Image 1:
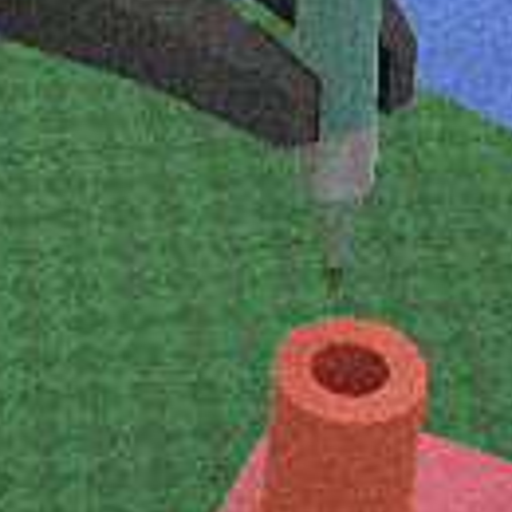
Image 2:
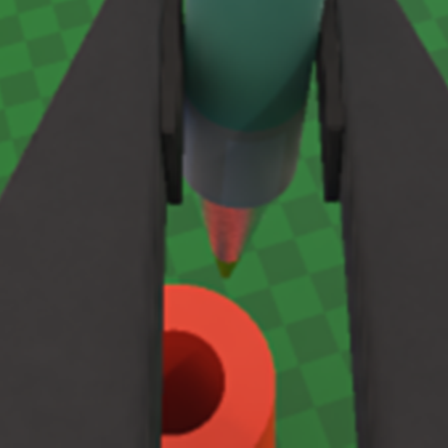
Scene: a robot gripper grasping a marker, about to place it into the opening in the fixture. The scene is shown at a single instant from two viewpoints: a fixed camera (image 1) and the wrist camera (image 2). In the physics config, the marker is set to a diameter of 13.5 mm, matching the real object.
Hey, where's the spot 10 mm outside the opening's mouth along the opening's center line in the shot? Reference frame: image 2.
(168, 347)
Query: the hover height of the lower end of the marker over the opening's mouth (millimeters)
25.0 mm
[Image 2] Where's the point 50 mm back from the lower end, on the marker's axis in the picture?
(251, 27)
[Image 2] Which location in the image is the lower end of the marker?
(225, 274)
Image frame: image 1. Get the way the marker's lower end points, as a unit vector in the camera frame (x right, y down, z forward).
[0.04, 0.82, 0.58]
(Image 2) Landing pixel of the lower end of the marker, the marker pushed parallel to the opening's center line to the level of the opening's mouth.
(229, 364)
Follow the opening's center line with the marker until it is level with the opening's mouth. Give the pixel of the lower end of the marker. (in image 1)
(322, 392)
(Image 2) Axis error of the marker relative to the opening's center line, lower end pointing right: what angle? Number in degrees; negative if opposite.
-4
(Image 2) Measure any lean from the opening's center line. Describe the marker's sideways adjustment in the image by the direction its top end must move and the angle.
Left, 4°
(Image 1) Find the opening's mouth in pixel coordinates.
(349, 369)
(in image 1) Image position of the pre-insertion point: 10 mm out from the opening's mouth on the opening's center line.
(354, 328)
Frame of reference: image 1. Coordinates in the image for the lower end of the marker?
(333, 288)
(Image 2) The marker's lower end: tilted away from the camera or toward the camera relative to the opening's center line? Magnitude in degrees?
0°
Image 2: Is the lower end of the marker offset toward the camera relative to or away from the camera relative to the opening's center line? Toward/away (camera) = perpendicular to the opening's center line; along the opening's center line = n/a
Away
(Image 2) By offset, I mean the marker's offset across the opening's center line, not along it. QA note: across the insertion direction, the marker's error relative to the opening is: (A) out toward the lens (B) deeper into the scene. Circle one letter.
B
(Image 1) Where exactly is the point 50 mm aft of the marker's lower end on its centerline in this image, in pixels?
(337, 70)
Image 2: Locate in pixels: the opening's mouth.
(172, 381)
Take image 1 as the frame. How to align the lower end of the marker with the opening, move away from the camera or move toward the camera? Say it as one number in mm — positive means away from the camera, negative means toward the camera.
+6.9
